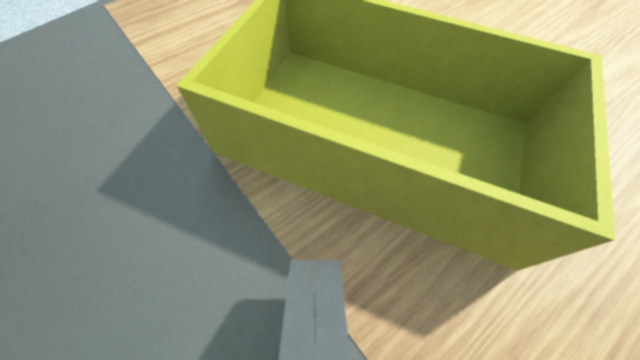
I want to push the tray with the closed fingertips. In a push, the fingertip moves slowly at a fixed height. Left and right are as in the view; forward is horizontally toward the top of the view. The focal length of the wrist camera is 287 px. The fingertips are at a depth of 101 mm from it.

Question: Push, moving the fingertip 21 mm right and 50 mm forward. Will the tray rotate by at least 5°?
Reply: No.
